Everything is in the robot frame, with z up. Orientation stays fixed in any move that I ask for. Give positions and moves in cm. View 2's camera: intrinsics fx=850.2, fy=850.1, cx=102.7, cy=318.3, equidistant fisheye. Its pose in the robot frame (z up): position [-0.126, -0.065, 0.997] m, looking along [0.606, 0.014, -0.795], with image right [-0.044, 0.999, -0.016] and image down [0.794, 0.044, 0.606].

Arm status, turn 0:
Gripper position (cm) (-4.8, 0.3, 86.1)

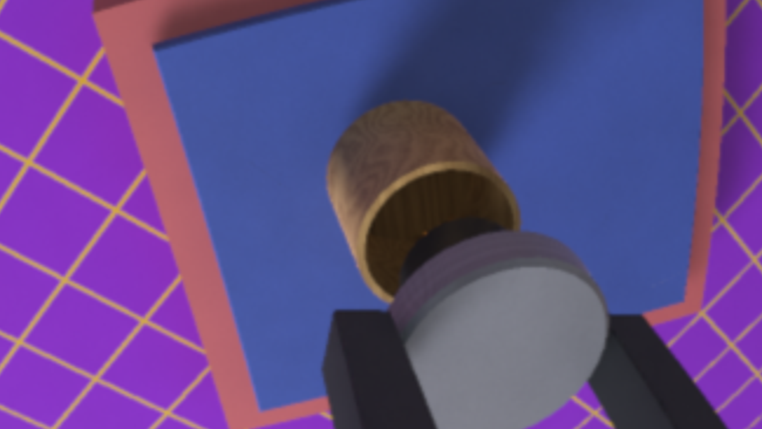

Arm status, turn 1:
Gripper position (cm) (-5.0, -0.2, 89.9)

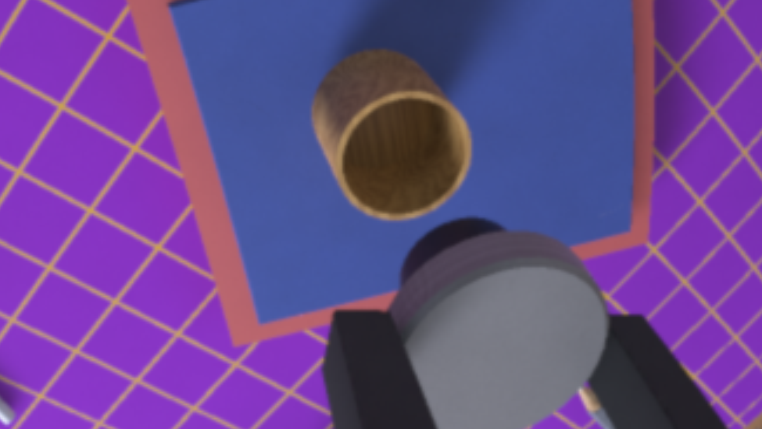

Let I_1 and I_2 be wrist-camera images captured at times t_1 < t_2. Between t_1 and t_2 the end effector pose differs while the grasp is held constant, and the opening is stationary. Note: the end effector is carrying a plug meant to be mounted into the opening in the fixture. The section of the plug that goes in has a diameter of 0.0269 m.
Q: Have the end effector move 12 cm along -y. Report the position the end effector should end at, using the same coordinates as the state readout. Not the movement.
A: (-5.0, -12.2, 89.9)

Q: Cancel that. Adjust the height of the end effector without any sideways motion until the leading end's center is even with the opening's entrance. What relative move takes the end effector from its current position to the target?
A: (0.0, 0.0, -3.9)

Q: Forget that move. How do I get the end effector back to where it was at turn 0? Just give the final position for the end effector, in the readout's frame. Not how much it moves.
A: (-4.8, 0.3, 86.1)
